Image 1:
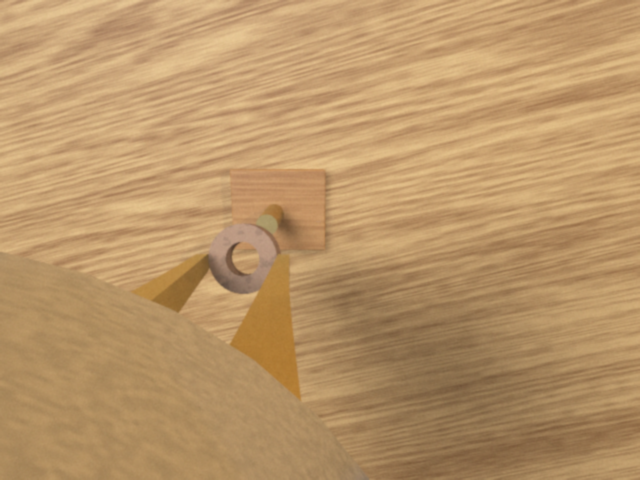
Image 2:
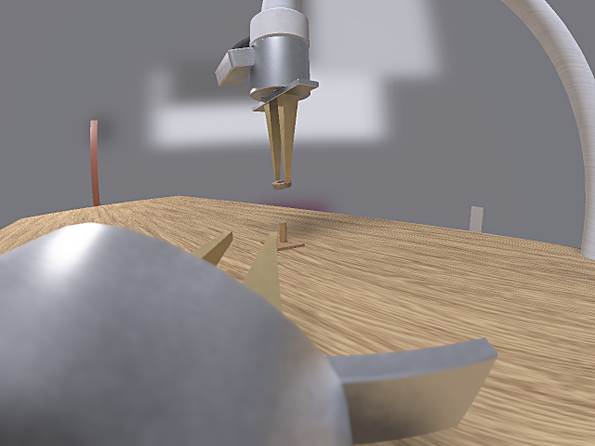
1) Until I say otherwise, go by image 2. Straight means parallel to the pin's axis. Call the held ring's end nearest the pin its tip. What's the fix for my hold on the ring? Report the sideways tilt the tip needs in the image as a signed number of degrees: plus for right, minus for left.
-8°

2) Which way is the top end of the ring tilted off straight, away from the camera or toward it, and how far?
Toward the camera, 10 degrees

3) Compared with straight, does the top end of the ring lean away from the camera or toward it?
toward

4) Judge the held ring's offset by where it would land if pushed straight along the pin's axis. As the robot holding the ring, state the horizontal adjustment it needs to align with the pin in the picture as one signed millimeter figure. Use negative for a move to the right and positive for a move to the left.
+1.0 mm

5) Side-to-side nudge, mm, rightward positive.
-1.0 mm

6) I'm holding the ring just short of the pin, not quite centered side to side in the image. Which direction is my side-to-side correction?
Leftward.
